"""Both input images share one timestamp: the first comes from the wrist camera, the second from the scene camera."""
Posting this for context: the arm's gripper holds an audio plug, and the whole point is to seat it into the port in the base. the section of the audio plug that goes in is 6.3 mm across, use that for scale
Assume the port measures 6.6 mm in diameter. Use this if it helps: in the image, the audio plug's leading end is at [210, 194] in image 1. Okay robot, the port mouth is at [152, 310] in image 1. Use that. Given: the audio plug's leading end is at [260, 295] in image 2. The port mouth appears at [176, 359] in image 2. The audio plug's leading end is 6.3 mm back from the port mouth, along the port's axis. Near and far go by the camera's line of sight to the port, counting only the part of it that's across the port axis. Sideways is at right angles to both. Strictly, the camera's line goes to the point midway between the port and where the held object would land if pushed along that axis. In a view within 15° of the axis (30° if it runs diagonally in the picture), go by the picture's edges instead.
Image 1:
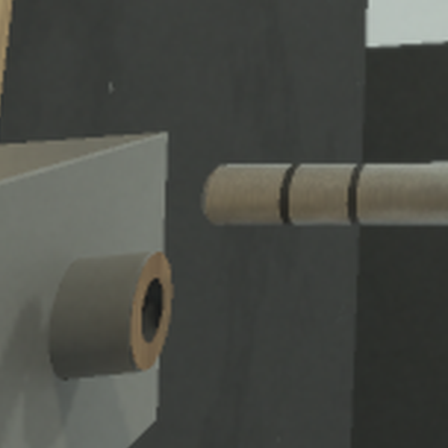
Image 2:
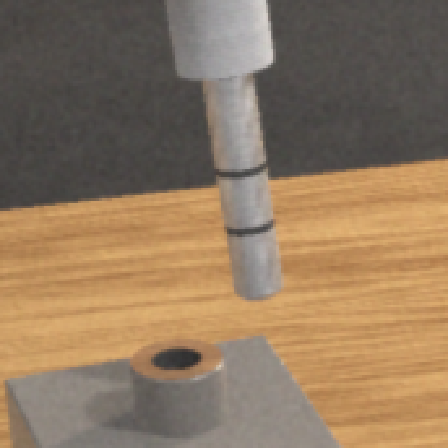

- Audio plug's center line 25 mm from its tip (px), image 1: [431, 193]
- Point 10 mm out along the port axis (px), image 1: [245, 301]
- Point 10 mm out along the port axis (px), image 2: [171, 287]
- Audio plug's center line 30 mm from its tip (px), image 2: [225, 65]
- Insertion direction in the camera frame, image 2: [0.04, 0.84, 0.54]
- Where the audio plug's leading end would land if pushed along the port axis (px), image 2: [262, 339]
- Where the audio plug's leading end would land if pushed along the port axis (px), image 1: [152, 199]
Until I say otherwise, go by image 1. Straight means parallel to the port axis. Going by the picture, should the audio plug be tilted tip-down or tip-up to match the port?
tip-down
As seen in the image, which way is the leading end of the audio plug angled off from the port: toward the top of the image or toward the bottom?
top
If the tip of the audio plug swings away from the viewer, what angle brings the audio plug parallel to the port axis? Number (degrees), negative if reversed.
-6
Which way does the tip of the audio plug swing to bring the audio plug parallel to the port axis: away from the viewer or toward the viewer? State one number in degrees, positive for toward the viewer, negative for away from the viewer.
6
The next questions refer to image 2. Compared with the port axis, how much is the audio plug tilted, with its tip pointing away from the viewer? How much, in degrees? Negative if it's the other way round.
-6
